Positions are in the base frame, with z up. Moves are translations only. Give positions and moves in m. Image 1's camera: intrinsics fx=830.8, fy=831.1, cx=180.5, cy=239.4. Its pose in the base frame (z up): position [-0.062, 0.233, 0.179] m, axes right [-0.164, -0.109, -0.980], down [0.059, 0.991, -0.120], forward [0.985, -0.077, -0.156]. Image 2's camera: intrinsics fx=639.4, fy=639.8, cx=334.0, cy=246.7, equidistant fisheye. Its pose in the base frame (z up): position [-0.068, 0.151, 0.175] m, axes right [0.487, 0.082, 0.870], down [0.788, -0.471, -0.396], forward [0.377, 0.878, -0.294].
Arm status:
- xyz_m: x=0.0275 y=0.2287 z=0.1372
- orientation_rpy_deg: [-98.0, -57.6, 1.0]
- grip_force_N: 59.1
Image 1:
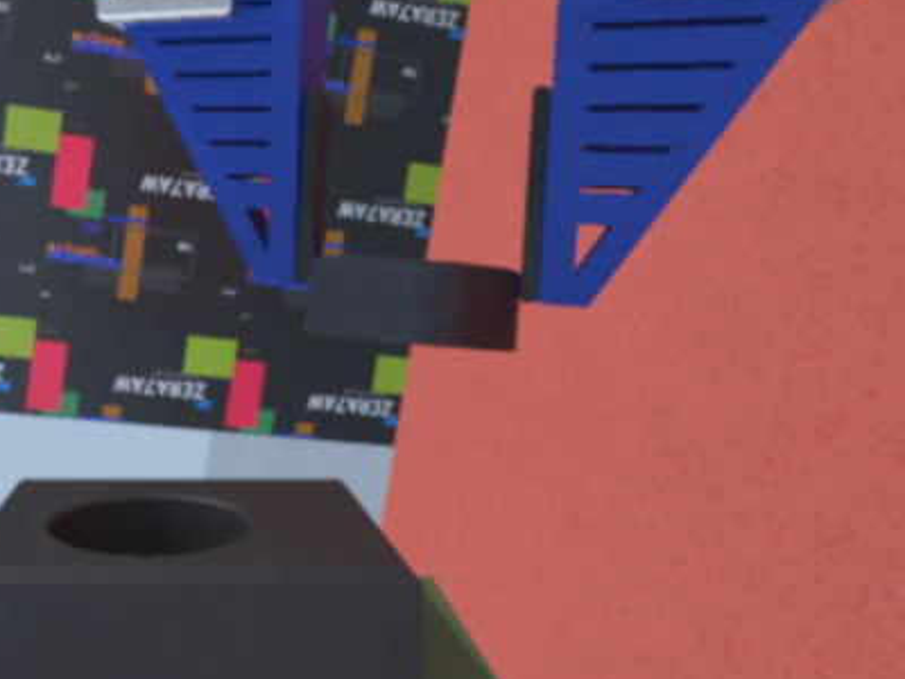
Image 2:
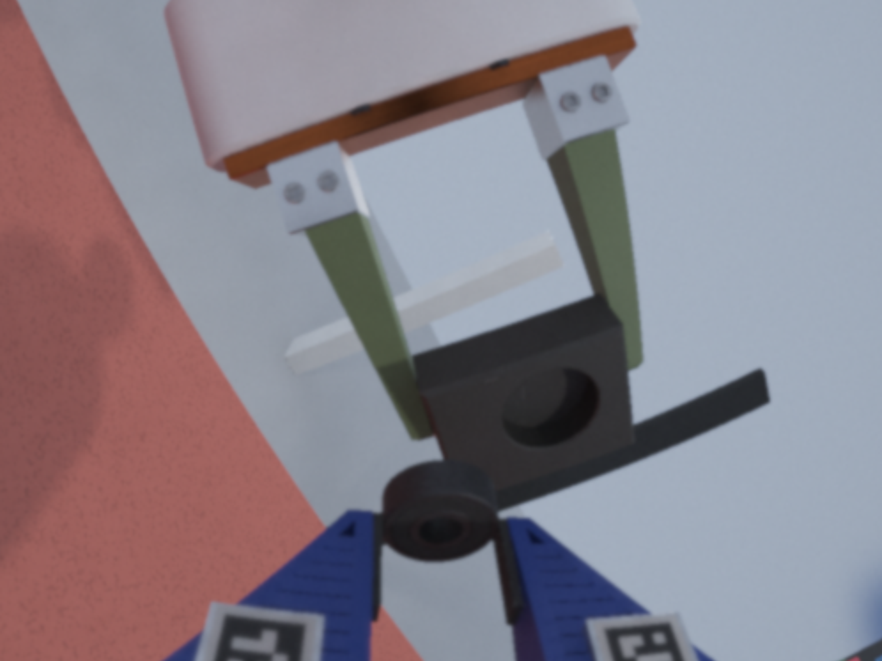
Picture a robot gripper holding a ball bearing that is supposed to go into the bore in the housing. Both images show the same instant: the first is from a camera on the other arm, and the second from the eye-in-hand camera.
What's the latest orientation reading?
[-98.0, -57.6, 1.0]

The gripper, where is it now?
x=0.0275 y=0.2287 z=0.1372

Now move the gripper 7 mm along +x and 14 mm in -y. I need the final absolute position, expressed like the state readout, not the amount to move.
x=0.0345 y=0.2147 z=0.1372
